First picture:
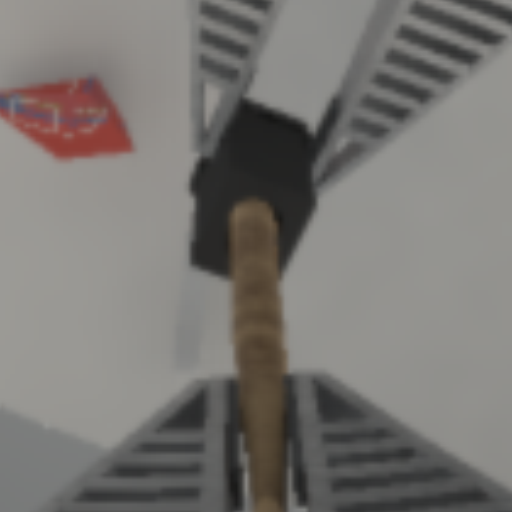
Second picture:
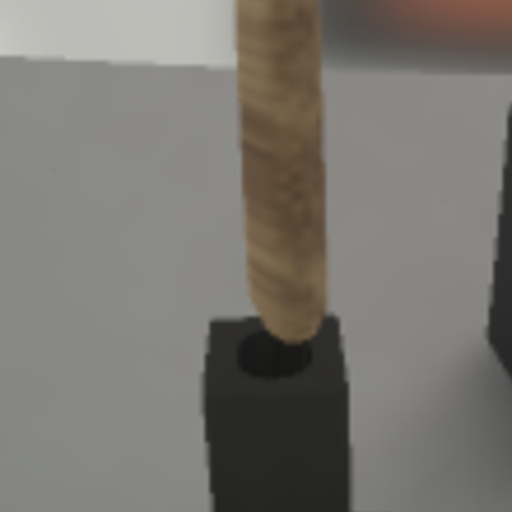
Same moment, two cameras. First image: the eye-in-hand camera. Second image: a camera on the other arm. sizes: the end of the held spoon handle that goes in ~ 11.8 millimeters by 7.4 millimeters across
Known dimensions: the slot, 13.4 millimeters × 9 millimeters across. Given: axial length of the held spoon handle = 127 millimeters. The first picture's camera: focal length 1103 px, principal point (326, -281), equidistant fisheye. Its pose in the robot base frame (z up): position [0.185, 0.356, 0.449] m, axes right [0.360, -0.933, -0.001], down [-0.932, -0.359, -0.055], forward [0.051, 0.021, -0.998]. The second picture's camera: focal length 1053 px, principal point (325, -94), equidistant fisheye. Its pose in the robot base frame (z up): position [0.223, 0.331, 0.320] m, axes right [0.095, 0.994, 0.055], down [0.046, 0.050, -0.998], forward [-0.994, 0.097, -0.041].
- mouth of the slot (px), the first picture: (253, 233)
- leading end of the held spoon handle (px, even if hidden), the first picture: (253, 221)
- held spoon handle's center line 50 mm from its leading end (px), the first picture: (260, 366)
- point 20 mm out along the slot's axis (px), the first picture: (255, 282)
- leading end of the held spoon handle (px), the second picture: (289, 329)
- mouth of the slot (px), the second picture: (274, 353)
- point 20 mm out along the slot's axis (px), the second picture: (267, 204)
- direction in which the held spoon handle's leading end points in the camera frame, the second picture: [0.03, 1.00, 0.06]
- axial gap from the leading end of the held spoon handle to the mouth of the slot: 5.5 mm
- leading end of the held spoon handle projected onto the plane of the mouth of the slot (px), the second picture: (291, 369)
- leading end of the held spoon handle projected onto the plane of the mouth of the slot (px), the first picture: (252, 209)
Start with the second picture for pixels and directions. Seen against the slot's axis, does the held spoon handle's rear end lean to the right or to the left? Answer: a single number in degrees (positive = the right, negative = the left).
0
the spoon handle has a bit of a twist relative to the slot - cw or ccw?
ccw
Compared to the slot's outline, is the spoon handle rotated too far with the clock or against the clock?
against
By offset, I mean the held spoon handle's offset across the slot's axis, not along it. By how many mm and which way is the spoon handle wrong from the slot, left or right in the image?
2.0 mm right
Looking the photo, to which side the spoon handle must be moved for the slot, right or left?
Left
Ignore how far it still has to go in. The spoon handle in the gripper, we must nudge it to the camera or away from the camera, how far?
Away from the camera, 4.5 mm.
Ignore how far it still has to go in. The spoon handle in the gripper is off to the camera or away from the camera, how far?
To the camera, 4.5 mm.
